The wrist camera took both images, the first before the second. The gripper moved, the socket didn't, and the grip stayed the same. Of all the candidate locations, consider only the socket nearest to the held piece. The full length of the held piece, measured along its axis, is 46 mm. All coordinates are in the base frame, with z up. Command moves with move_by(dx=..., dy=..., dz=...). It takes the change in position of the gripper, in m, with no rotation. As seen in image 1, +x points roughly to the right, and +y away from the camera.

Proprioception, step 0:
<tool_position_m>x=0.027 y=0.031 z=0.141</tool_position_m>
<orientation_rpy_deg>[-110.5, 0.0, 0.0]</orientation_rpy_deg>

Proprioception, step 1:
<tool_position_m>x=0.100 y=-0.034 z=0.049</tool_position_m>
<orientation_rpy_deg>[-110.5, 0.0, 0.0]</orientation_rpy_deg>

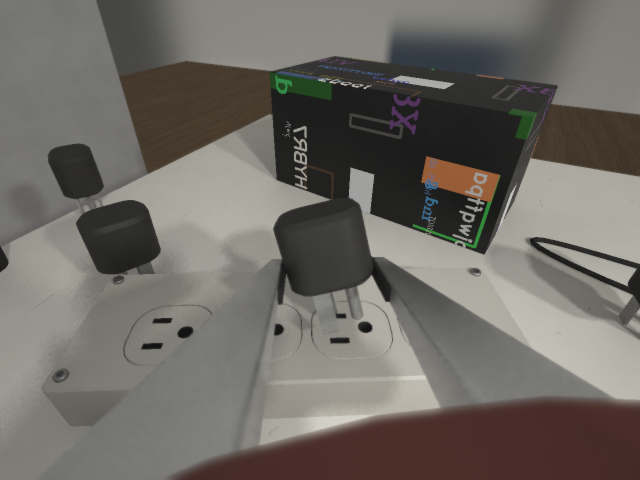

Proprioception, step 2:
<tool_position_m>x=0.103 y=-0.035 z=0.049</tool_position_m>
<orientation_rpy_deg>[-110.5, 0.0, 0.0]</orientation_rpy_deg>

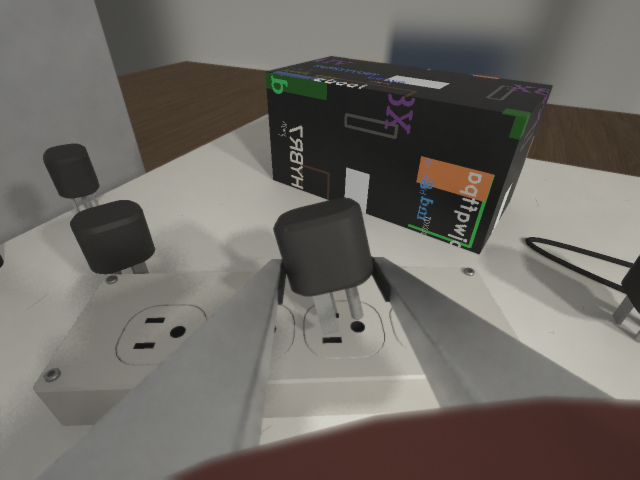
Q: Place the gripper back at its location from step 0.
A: move_by(dx=-0.076, dy=0.066, dz=0.092)
